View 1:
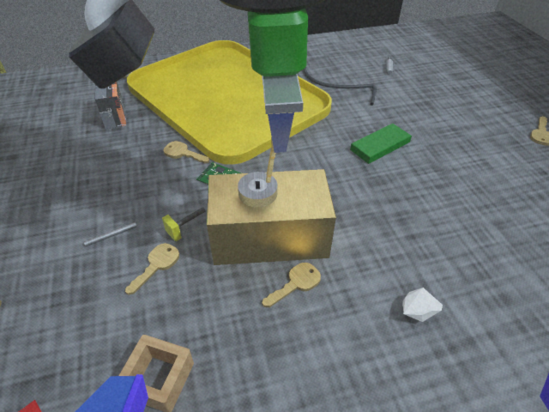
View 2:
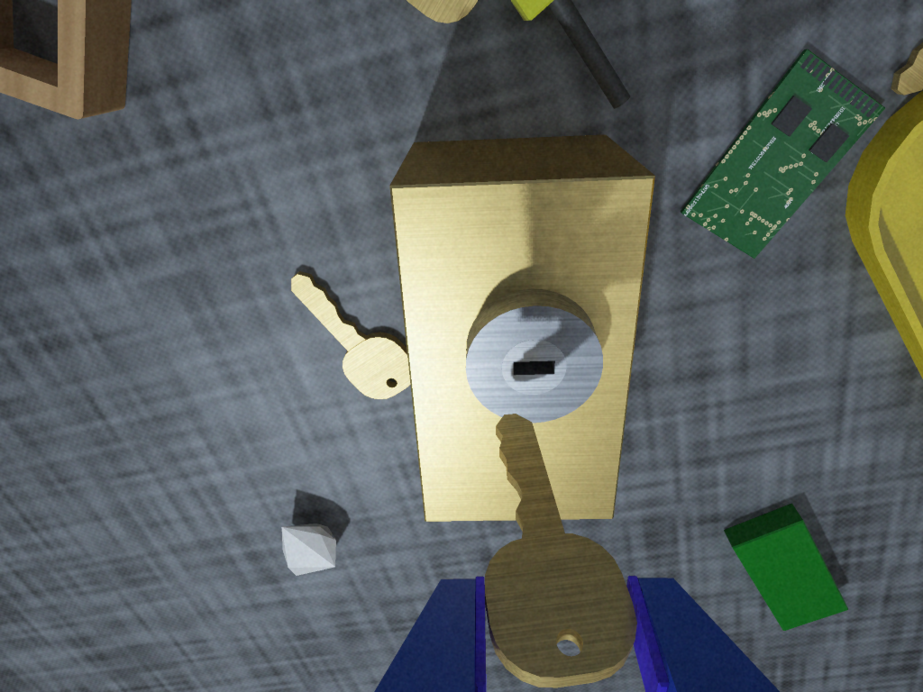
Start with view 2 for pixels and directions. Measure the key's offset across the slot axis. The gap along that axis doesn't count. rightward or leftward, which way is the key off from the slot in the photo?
leftward
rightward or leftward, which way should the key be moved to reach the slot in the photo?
rightward
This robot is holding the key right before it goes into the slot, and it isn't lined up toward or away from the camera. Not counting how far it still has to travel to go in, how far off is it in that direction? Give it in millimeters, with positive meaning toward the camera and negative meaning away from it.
-7 mm
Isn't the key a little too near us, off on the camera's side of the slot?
No
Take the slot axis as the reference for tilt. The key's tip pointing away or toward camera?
toward
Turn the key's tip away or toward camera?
away
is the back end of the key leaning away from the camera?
yes
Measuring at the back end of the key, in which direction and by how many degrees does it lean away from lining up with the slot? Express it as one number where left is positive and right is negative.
-6.7°
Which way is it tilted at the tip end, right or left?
left
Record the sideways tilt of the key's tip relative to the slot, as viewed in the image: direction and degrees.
Left, 6.7°
